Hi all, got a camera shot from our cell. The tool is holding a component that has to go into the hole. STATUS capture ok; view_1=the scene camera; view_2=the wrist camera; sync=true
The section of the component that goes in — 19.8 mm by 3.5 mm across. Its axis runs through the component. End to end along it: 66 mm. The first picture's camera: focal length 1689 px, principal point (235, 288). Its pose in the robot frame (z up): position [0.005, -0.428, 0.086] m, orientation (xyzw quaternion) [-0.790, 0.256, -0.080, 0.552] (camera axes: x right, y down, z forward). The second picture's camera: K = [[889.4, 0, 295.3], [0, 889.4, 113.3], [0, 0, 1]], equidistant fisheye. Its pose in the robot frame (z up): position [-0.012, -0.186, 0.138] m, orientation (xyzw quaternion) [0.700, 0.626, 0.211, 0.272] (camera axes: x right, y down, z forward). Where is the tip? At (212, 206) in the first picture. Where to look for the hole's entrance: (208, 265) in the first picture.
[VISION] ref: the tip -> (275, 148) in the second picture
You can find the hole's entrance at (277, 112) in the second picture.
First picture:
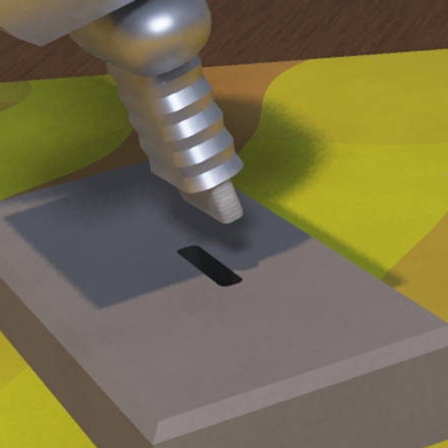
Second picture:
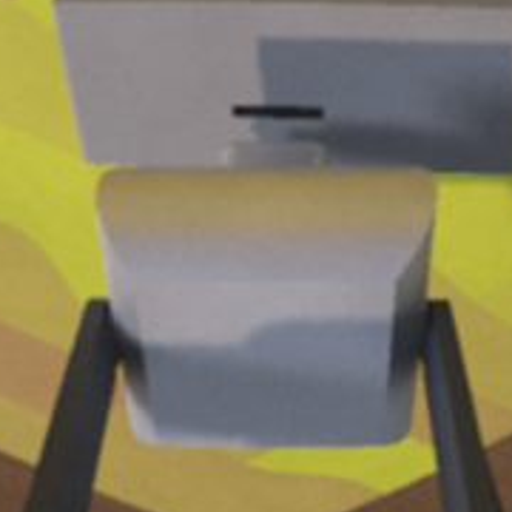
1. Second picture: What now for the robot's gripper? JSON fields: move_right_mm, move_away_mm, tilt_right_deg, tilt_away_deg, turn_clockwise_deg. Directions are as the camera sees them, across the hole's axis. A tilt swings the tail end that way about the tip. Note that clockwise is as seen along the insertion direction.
{"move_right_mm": -0.2, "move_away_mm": -2.2, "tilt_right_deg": -1, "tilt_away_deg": 12, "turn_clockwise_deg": 0}

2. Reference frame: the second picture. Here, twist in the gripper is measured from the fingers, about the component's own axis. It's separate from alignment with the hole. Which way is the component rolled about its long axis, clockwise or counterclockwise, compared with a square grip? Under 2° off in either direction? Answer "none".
none
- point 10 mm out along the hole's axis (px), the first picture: (198, 204)
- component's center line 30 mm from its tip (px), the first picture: (135, 25)
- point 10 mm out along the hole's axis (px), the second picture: (275, 143)
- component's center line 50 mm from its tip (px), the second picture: (269, 304)
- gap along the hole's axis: 9 mm
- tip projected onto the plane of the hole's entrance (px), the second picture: (278, 120)
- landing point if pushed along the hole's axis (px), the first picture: (222, 261)

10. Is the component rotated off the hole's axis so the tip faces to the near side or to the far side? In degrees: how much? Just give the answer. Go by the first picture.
far side, 2°

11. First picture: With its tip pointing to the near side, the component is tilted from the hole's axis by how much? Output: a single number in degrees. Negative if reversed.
-2

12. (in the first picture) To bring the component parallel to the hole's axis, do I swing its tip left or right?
left

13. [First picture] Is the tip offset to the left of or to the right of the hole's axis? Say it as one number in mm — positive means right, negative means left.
2
